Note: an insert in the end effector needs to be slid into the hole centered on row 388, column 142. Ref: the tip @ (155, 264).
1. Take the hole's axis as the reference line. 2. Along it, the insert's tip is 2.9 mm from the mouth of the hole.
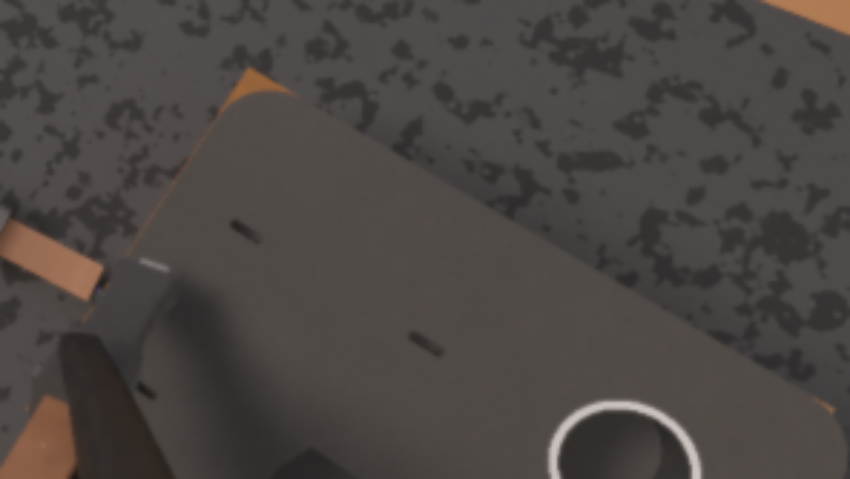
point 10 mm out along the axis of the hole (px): (136, 401)

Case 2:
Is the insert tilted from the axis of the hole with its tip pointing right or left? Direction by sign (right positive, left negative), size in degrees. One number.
12.8

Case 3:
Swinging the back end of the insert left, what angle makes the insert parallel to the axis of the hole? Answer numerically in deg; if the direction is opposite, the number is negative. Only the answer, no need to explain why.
-12.8
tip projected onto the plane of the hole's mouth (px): (156, 263)

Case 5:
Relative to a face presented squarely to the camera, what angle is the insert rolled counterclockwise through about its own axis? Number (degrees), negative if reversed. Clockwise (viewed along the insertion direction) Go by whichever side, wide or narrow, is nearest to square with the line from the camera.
13.5

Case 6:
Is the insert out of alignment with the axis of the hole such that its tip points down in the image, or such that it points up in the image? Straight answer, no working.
up

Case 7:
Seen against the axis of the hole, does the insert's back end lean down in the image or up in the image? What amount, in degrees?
25.2° down

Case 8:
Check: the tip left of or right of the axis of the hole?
right

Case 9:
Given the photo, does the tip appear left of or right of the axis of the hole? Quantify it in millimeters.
2 mm right

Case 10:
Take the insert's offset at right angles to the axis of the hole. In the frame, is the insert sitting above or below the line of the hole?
Above

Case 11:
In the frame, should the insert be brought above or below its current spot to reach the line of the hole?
Below
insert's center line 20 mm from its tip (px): (113, 338)

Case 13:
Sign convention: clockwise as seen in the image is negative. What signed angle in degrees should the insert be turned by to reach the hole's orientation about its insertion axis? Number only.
-16.6
